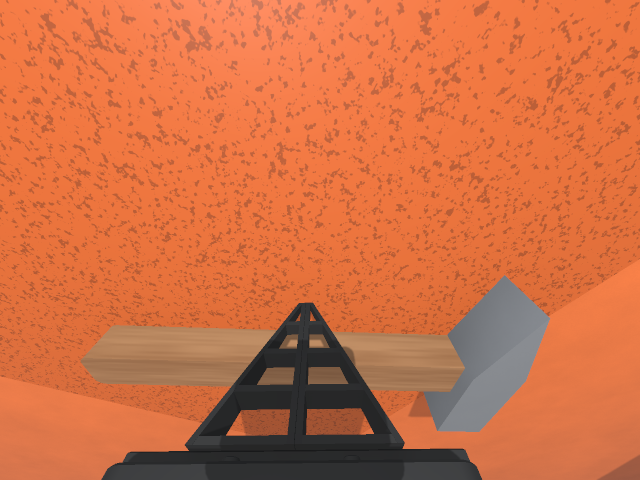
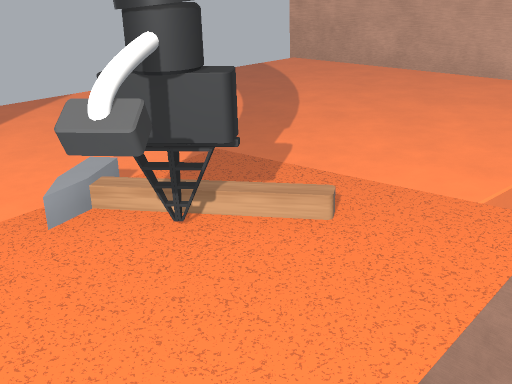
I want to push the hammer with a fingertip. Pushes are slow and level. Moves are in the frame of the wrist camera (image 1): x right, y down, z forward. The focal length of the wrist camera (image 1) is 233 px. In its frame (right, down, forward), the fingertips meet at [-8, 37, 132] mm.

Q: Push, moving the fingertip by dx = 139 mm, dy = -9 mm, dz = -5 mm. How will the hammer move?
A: It slides, and turns clockwise by about 25° (seen from above).

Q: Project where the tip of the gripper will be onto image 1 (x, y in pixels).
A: [559, 291]

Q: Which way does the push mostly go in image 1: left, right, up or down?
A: right

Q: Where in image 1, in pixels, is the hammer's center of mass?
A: [450, 371]

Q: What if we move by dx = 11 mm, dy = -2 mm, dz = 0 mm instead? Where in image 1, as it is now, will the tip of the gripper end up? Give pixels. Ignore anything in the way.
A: [325, 302]
